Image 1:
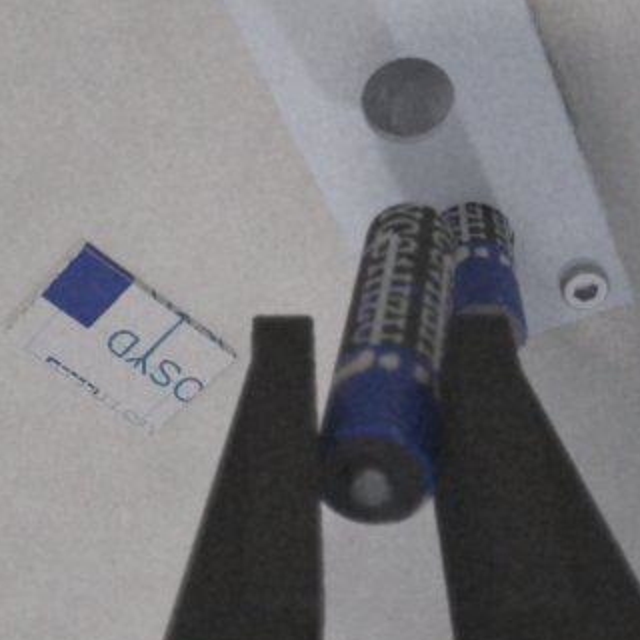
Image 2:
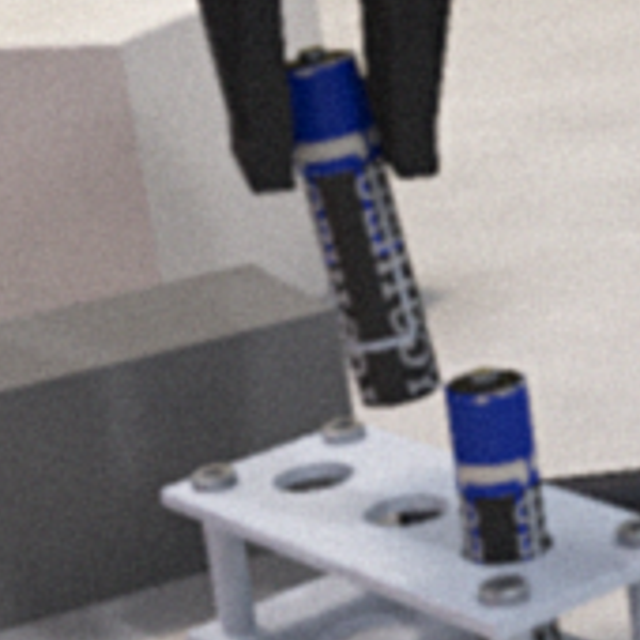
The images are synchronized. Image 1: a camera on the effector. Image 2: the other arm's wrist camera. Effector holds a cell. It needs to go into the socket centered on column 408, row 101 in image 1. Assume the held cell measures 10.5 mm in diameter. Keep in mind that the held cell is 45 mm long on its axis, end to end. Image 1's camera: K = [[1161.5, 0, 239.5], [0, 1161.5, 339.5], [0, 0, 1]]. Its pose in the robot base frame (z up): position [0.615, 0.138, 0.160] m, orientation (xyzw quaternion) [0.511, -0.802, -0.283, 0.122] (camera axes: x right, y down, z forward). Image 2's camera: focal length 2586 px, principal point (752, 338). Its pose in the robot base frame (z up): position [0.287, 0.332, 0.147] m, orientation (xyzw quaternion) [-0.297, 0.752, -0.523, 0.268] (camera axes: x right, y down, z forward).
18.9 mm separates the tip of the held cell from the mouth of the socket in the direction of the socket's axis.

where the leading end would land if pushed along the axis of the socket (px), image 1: (407, 167)
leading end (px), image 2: (402, 395)
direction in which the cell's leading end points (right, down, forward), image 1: [0.20, -0.53, 0.83]
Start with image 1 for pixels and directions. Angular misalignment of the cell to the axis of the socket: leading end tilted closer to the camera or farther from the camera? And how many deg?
3.9° farther
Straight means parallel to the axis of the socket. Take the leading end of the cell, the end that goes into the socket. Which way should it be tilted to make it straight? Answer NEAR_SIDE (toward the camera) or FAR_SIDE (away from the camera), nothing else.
NEAR_SIDE
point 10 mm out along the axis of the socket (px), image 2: (395, 439)
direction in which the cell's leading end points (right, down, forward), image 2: [0.21, 0.94, 0.28]
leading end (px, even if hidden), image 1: (411, 242)
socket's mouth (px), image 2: (406, 510)
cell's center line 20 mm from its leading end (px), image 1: (396, 332)
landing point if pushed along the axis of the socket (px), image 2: (422, 533)
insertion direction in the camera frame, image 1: [0.09, -0.58, 0.81]
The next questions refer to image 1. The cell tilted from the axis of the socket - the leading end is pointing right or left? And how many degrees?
5.6° right
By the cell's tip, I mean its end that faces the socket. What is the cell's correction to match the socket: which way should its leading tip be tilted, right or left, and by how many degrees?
Left, 5.6 degrees
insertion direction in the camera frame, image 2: [0.09, 0.95, 0.31]
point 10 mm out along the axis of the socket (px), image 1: (410, 137)
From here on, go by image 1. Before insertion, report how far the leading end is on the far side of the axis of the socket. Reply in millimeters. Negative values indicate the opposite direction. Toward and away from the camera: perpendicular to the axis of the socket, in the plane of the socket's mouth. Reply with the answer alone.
9
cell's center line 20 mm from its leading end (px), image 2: (362, 245)
